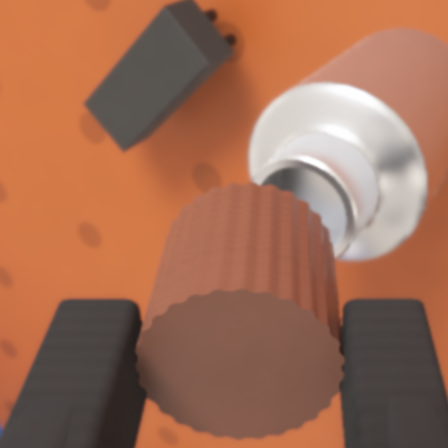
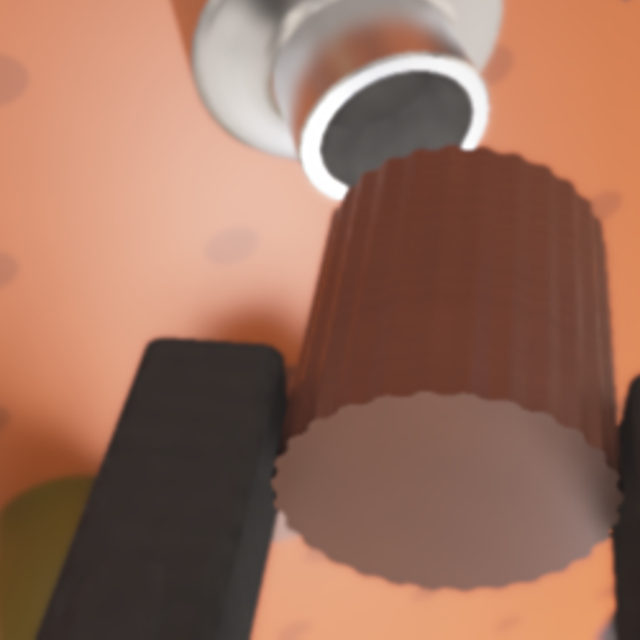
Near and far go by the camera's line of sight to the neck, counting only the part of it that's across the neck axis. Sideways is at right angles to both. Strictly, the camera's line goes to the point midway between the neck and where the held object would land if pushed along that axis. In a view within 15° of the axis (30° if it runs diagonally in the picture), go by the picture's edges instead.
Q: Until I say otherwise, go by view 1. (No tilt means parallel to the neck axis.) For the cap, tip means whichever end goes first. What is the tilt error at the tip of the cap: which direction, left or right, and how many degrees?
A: Left, 21°
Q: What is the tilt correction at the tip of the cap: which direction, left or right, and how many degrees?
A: Right, 21°
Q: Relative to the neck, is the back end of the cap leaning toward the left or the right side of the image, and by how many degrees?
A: Toward the right side, 21 degrees
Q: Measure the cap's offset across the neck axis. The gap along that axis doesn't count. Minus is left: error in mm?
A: -1.1 mm
